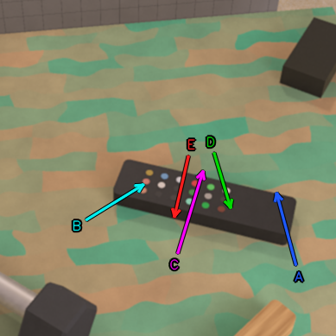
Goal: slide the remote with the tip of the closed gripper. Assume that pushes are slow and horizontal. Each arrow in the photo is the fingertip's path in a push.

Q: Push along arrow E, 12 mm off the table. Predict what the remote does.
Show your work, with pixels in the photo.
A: The push goes from [188, 156] to [174, 216].
In the photo, it goes mostly down.
The center of mass is at [203, 201].
The push's line passes left of the center of mass.
Pushing down, left of the center of mass, turns it counterclockwise.
Answer: It slides, and turns counterclockwise by about 35° (seen from above).
